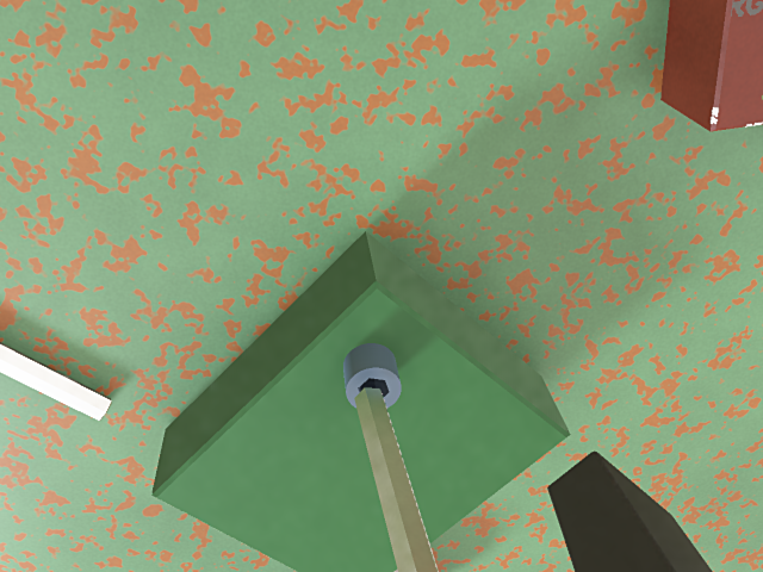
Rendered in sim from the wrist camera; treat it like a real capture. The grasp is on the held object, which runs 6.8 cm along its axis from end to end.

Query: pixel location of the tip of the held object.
[369, 398]
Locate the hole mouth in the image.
[373, 390]
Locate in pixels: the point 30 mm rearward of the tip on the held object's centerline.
[403, 519]
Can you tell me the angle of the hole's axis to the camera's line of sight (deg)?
38.7°
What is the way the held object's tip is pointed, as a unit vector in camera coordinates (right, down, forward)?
[-0.18, -0.44, 0.88]
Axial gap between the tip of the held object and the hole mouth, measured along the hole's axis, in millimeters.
3.1 mm
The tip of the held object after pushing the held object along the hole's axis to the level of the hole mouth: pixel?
[367, 387]
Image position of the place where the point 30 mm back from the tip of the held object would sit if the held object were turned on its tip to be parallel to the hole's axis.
[389, 529]
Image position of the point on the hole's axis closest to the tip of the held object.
[375, 400]
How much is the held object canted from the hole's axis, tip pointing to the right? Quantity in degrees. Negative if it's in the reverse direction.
-4.3
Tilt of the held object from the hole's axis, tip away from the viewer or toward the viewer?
away
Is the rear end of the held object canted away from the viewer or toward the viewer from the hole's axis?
toward
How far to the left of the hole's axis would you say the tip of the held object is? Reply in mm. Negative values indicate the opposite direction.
+1.0
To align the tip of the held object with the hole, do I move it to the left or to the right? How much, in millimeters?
right, 1.0 mm
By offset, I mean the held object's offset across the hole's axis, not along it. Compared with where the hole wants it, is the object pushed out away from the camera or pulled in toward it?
Pulled in
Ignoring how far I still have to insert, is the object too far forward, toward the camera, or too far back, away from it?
It's too far forward.
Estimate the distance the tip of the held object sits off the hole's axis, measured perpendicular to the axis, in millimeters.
1.3 mm
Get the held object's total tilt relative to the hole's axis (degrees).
5.2°
